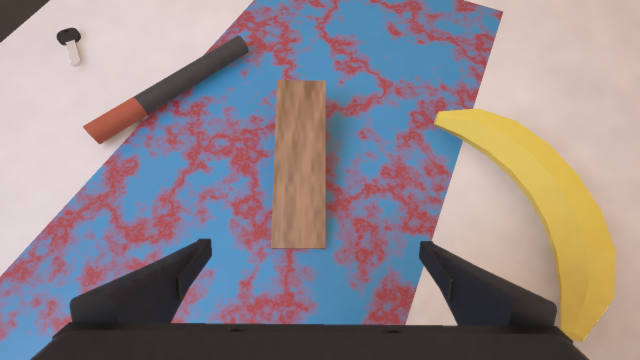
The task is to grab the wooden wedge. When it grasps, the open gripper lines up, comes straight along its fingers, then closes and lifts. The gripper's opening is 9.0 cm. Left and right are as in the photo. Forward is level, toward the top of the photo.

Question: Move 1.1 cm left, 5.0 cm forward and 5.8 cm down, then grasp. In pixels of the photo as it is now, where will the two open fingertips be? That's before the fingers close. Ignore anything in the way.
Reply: (231, 197) and (365, 199)

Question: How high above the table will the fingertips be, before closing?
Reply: 0.8 cm

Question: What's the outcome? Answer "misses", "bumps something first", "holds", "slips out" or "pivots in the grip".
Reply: holds
